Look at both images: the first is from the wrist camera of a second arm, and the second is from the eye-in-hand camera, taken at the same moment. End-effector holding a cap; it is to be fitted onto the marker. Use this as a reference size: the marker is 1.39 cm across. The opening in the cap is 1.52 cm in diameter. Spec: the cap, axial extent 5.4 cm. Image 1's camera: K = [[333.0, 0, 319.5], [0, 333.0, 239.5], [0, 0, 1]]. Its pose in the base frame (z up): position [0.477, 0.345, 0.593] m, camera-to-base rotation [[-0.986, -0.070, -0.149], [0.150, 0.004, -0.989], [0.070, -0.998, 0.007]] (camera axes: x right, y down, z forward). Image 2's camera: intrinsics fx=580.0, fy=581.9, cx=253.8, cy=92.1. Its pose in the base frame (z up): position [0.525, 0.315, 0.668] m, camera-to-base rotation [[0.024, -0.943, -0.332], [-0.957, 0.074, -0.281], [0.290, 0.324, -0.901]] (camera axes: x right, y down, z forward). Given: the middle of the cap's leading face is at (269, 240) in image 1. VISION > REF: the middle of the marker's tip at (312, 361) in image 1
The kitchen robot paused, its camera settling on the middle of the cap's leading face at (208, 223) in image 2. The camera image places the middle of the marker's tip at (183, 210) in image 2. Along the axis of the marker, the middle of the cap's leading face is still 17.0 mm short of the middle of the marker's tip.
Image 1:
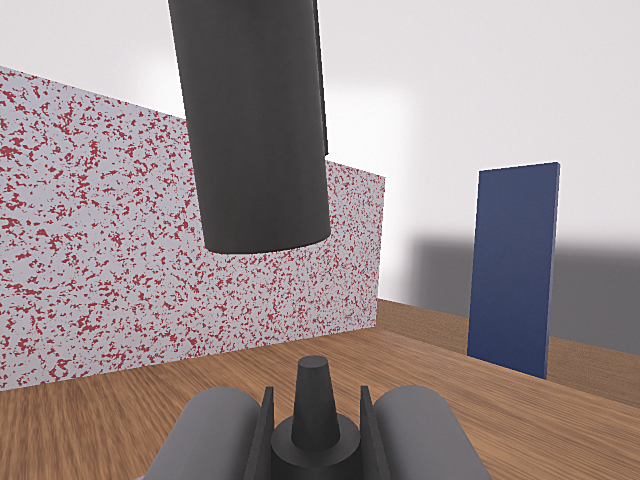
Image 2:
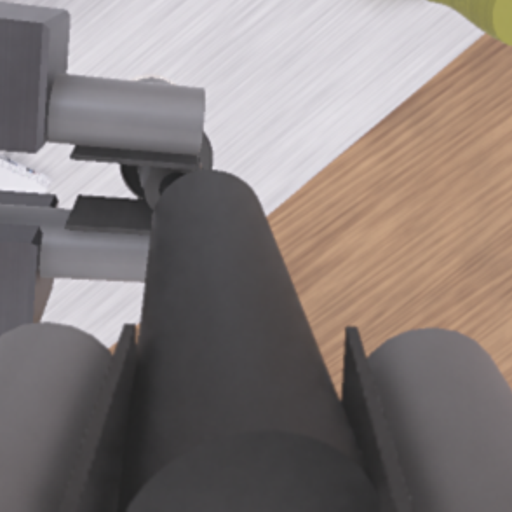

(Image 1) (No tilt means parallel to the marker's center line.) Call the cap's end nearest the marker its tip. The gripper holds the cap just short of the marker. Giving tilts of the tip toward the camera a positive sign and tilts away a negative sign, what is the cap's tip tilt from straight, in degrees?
-7°

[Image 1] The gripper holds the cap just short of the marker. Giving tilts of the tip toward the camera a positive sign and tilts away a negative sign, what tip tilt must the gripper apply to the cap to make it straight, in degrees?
+7°

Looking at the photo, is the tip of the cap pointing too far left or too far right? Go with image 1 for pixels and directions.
It's pointing too far right.

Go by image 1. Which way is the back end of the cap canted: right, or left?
It's canted left.

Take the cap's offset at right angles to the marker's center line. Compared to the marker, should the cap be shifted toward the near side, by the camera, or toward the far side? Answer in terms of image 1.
Toward the near side, 1.4 mm.

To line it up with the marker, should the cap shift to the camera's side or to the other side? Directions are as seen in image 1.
the camera's side
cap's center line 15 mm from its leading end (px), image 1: (257, 128)
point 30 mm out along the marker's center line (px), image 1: (304, 143)
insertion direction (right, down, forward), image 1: [0.04, 1.00, 0.05]
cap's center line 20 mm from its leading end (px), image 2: (216, 286)
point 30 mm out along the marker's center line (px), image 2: (213, 302)
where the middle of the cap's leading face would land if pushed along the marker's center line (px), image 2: (192, 182)
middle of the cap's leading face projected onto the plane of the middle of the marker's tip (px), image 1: (275, 359)
